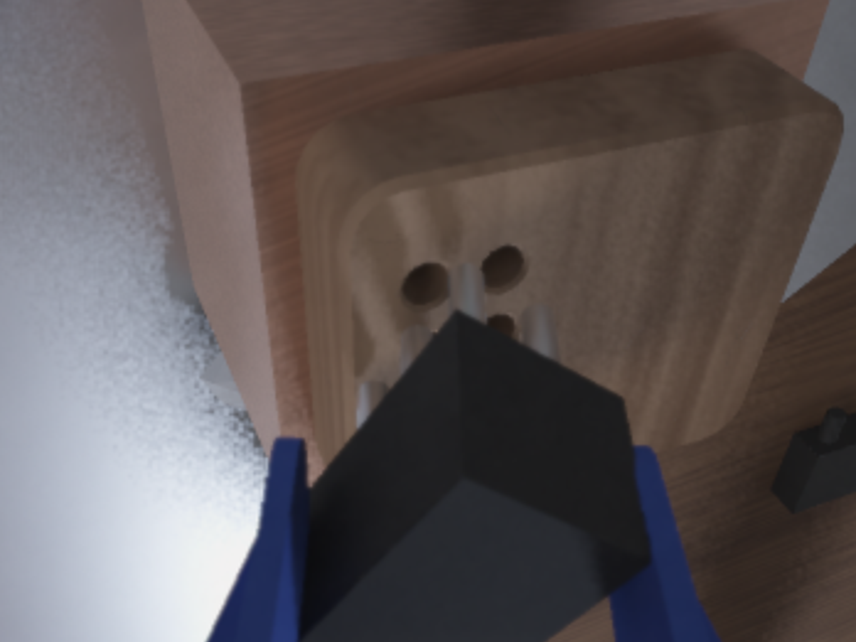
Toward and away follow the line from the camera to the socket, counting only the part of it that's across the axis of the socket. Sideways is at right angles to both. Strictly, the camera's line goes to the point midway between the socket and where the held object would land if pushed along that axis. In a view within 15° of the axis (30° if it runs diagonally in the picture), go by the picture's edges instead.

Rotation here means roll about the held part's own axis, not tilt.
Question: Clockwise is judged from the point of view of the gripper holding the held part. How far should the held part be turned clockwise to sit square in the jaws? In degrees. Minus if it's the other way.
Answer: -31
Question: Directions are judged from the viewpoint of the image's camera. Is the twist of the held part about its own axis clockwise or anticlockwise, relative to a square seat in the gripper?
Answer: Clockwise
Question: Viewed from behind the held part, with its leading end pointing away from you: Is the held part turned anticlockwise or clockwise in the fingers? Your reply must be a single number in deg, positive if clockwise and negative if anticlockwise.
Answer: +31
